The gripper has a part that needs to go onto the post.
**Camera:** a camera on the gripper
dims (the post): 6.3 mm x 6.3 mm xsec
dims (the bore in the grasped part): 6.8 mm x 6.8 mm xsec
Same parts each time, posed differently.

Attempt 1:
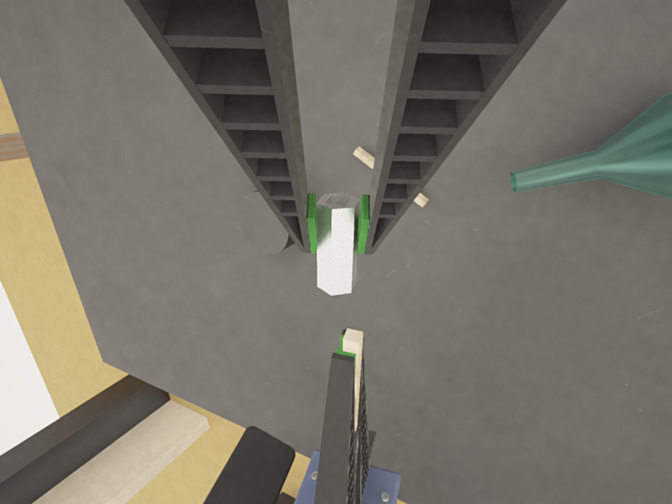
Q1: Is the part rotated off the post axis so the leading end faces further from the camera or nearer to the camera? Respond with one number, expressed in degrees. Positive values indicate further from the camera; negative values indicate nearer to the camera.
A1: 0
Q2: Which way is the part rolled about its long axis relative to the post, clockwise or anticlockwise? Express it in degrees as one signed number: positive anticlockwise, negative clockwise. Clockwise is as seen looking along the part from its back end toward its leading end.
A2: 0
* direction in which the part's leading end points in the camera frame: [-0.02, 0.86, 0.51]

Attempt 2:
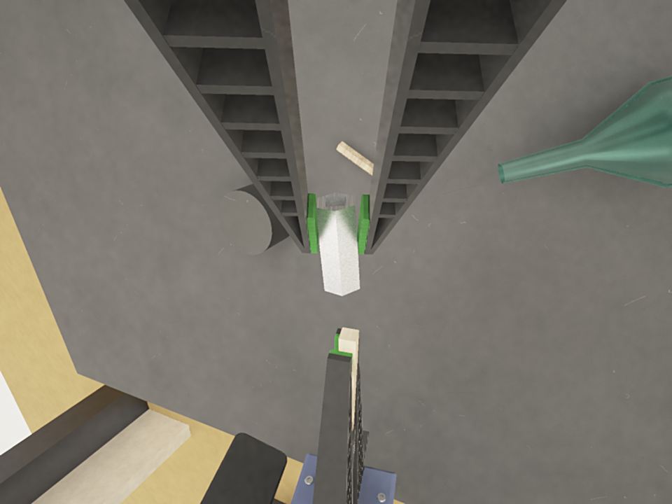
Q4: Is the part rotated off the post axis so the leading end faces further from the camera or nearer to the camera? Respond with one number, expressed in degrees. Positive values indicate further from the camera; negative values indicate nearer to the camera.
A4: 1
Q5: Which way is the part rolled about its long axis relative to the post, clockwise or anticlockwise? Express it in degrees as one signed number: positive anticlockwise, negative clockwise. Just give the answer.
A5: 13
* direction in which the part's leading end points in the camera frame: [0.07, 0.85, 0.52]

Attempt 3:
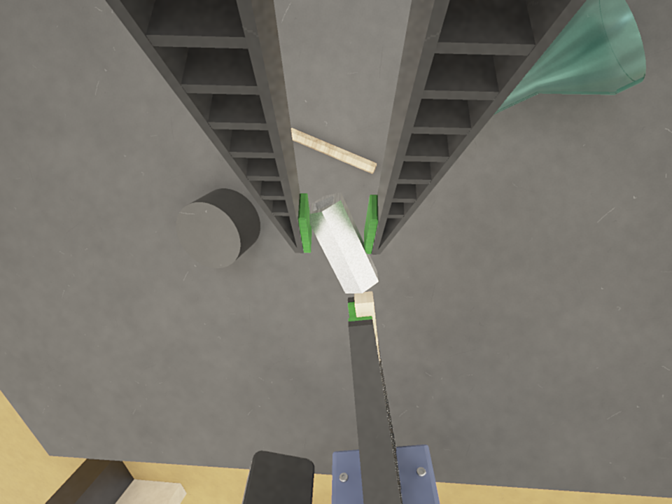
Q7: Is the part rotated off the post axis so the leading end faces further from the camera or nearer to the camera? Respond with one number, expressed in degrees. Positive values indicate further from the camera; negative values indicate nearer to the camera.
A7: -2
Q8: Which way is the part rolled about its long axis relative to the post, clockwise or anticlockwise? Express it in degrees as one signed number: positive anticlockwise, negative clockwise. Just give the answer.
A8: 0
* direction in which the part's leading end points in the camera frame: [0.40, 0.81, 0.42]

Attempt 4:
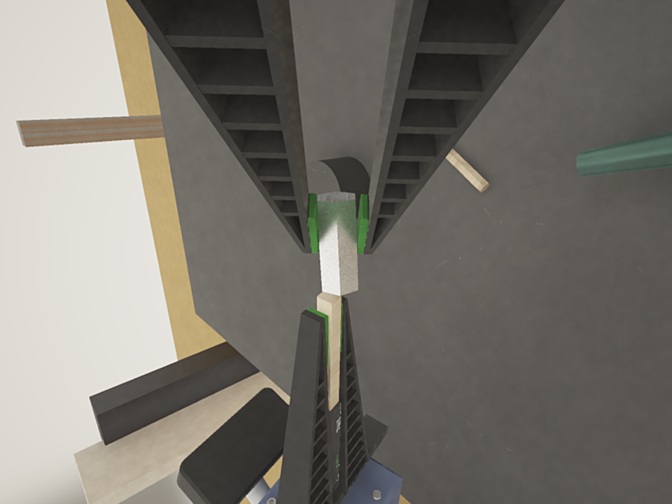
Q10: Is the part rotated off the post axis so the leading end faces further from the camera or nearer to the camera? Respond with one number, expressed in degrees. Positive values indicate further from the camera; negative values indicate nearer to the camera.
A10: -8
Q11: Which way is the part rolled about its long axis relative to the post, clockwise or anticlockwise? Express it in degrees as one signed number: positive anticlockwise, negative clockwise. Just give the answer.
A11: 34
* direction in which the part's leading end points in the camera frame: [0.04, 0.92, 0.38]

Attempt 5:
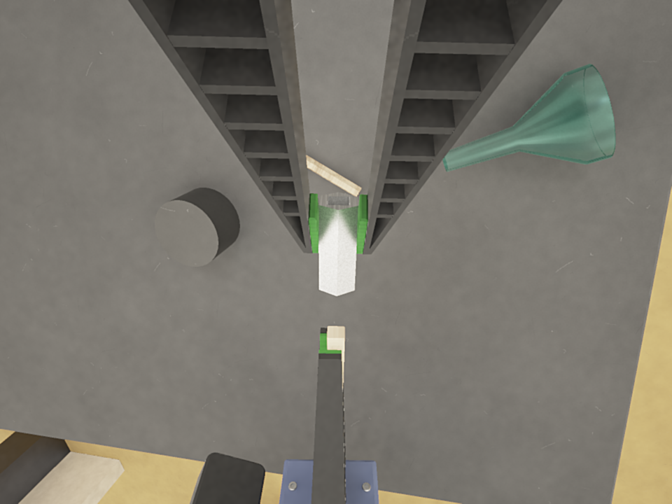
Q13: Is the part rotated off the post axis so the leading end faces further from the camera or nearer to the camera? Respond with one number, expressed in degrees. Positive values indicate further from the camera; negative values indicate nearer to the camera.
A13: 0
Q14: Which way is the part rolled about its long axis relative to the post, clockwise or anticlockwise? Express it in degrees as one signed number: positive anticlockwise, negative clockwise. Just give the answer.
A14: 0
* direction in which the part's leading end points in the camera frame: [-0.02, 0.86, 0.51]

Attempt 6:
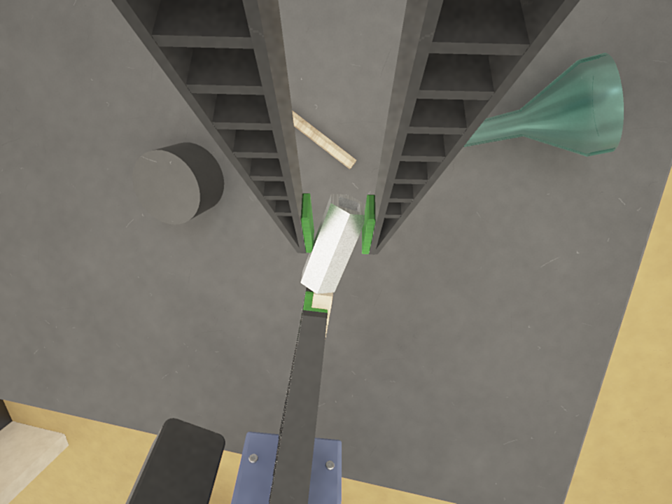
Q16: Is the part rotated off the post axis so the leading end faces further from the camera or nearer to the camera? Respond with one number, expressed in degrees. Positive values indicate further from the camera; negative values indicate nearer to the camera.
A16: 0
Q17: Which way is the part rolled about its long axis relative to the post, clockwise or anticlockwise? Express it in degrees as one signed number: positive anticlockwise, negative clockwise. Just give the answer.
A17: 0
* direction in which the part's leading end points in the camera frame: [-0.34, 0.80, 0.50]

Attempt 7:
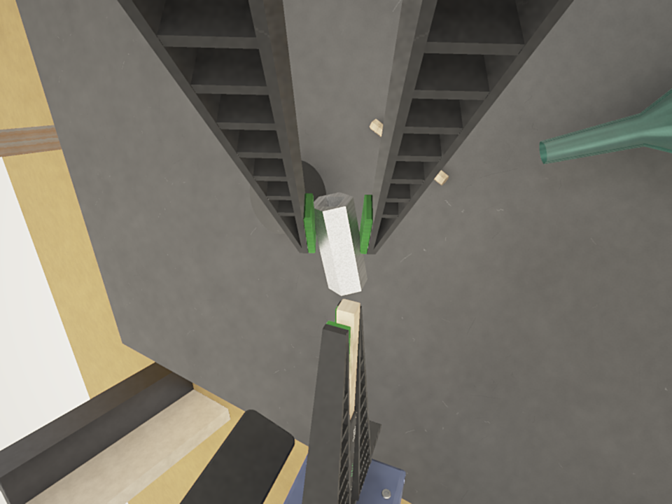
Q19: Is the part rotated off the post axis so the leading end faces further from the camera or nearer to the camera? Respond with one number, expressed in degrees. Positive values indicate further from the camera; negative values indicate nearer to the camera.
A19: 0
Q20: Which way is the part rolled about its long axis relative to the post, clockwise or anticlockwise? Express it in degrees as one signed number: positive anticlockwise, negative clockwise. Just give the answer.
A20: 0
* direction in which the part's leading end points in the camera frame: [0.17, 0.85, 0.50]

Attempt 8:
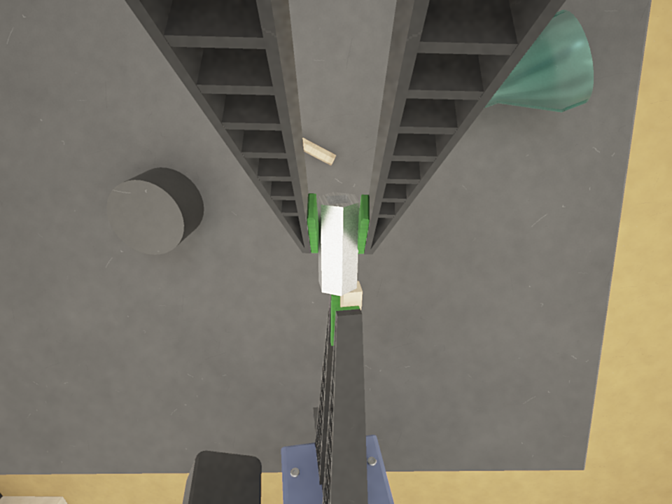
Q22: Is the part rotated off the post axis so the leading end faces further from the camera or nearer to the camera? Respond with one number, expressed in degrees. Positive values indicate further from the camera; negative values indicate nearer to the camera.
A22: -2
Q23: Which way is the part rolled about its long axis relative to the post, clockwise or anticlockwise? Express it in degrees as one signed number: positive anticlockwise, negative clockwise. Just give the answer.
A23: 3
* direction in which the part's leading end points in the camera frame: [-0.01, 0.88, 0.47]
